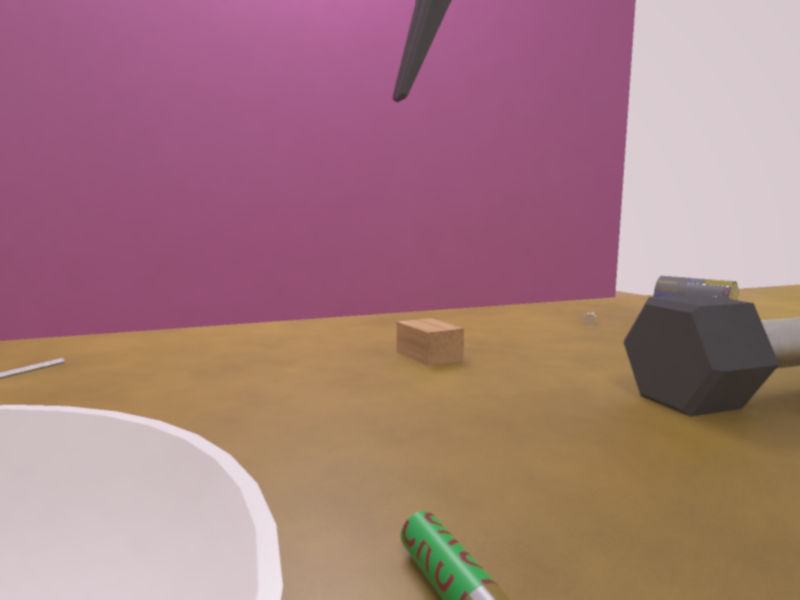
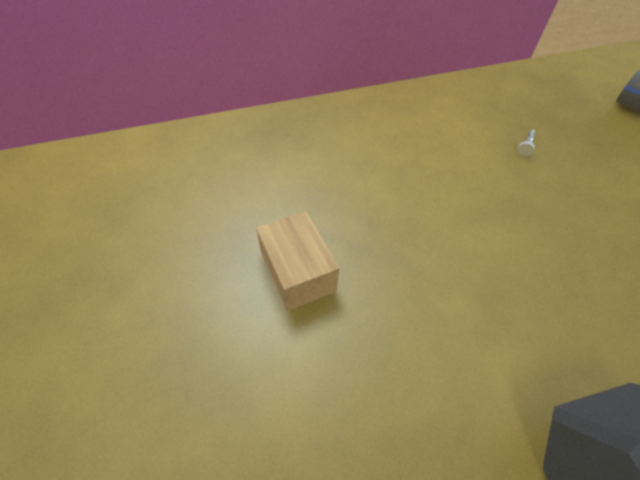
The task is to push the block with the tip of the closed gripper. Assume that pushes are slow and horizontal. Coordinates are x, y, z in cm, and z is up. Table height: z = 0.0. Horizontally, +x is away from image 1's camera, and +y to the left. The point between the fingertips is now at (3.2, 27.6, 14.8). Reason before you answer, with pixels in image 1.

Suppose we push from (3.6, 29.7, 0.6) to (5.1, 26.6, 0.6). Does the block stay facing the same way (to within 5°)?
Center of mass: (429, 340)
Path: (362, 349) to (413, 344)
Looking along the push, its line passes 0.8 cm left of the center of mass.
Pushing on the left turns it clockwise.
Answer: No
